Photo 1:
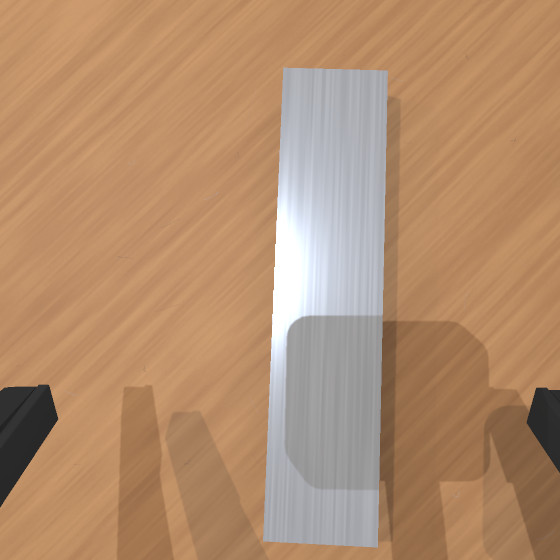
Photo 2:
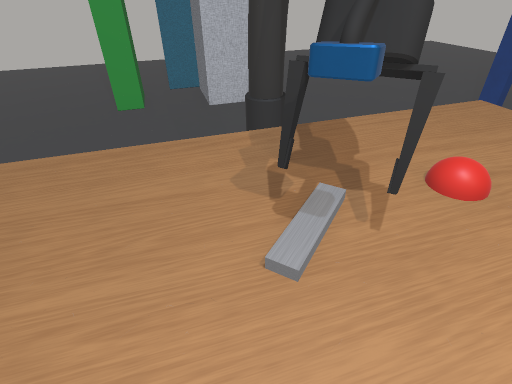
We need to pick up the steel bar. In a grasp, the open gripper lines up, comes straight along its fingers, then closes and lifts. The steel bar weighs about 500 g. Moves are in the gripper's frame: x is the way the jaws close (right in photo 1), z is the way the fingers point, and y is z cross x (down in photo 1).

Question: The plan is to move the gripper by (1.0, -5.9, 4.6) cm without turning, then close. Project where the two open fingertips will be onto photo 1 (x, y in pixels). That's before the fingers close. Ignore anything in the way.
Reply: (130, 97) and (535, 94)

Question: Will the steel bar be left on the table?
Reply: Yes

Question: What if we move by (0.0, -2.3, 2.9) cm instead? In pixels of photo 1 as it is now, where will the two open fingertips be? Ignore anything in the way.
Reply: (88, 254) and (495, 253)

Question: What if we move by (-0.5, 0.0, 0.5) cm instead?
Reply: (45, 385) and (497, 388)

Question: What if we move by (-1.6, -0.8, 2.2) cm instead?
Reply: (28, 319) and (430, 320)

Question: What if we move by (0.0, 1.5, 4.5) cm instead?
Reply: (130, 345) and (451, 346)
